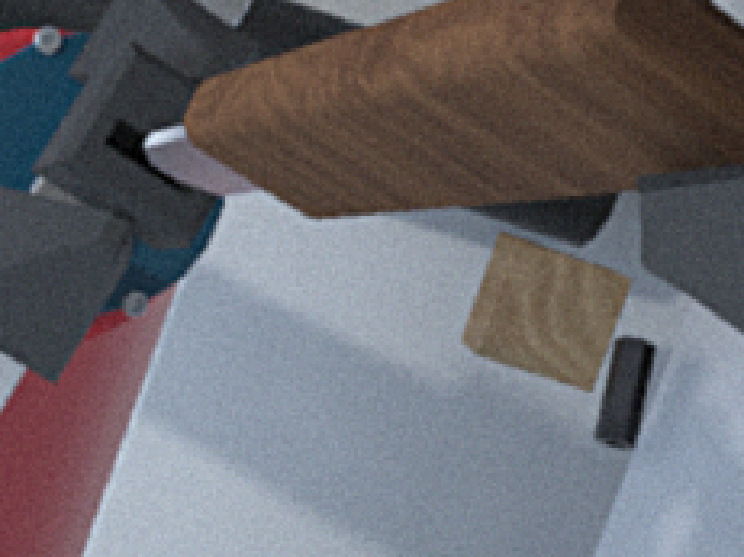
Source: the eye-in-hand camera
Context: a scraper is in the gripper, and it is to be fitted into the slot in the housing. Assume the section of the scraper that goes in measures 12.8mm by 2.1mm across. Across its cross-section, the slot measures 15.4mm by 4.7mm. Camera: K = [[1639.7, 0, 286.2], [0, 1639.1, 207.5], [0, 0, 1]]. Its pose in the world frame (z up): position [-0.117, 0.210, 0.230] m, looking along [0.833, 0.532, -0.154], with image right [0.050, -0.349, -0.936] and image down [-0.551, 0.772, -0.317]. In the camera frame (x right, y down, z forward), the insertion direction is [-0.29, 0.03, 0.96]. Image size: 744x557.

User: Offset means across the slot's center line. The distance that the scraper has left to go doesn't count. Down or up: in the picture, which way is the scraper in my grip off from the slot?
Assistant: down
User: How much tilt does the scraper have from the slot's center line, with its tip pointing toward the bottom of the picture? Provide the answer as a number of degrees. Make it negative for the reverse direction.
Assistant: 1
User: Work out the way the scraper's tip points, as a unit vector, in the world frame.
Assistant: [0.72, 0.66, 0.22]
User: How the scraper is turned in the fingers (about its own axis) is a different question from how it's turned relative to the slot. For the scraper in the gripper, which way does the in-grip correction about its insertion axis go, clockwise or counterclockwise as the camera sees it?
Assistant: counterclockwise
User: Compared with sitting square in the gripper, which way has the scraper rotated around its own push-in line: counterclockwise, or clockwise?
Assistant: It has rotated clockwise, by 31 degrees.
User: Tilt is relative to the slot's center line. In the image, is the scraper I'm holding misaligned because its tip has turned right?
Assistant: No
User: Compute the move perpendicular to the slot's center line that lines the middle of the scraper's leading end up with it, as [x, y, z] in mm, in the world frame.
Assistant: [2.7, -2.9, -2.1]
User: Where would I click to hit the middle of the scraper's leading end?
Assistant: (167, 169)
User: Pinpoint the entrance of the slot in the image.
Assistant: (154, 157)
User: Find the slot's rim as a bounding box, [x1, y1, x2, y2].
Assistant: [103, 117, 204, 197]
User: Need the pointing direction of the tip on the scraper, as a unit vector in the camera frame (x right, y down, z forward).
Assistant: [-0.40, 0.04, 0.92]
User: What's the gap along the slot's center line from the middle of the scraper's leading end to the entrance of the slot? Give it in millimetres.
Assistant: Unclear when looking along the axis: about 10 to 36 mm. A look from the side would settle it.
